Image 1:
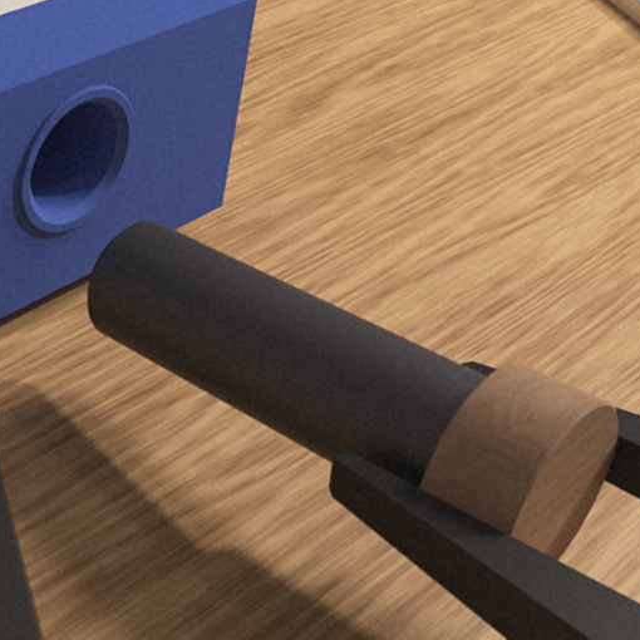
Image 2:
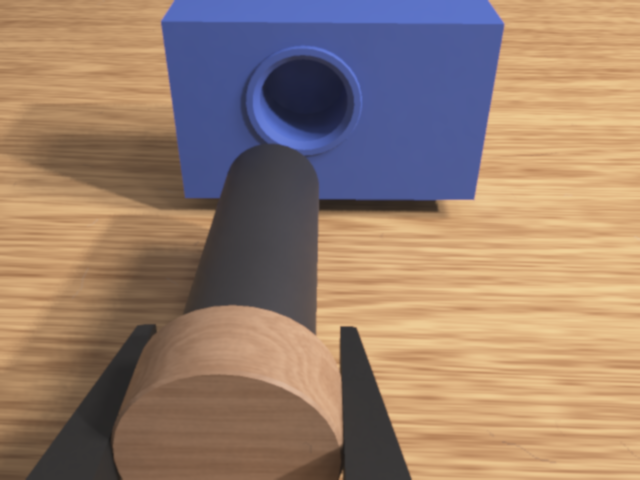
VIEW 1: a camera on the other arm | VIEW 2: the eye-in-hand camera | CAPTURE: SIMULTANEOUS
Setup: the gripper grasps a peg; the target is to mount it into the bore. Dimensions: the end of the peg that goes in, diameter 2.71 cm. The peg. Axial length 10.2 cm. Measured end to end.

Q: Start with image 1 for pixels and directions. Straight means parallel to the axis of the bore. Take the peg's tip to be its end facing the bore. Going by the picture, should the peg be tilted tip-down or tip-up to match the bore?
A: tip-up
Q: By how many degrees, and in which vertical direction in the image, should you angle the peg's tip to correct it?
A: 5° up
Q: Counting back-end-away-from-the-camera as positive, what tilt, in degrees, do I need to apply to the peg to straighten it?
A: 4 degrees
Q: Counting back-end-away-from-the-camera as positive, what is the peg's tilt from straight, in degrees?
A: -4 degrees
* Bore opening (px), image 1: (80, 162)
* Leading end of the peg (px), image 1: (124, 275)
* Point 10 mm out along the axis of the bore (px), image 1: (112, 180)
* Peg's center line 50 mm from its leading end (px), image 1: (311, 371)
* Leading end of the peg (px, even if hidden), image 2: (273, 184)
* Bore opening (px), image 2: (303, 104)
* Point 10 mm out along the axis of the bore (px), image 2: (302, 118)
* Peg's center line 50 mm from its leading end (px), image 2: (257, 278)
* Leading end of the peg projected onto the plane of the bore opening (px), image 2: (278, 145)
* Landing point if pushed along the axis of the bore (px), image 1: (49, 227)
